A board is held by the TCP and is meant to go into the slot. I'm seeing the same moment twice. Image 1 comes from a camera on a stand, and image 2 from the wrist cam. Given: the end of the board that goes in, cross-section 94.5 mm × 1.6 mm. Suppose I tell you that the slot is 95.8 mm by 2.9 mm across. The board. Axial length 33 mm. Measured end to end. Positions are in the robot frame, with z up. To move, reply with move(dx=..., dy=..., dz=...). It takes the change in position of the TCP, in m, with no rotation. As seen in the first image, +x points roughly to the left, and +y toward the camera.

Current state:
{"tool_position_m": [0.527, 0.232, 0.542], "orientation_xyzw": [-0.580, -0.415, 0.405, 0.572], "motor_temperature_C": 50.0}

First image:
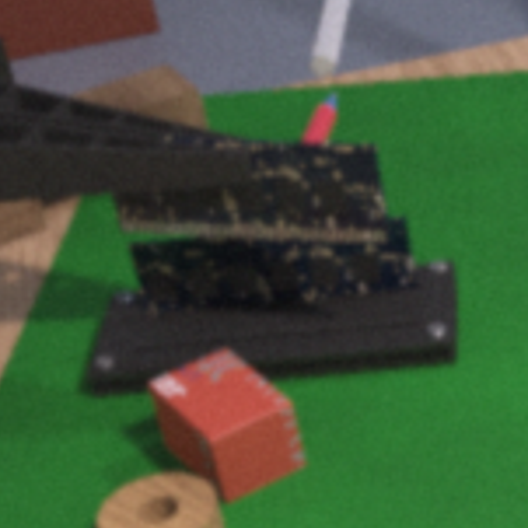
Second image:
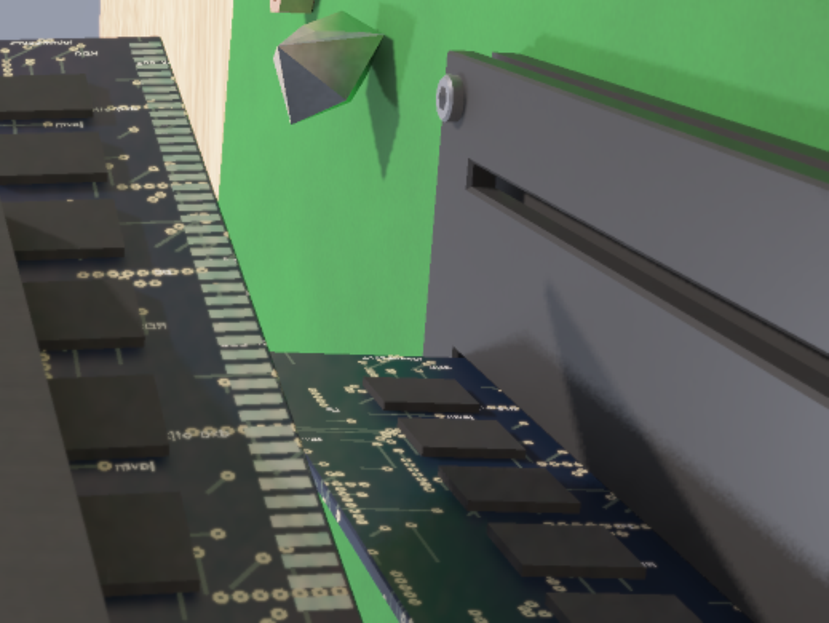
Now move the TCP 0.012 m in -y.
move(dx=0.000, dy=-0.012, dz=0.000)
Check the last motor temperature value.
50.0 C
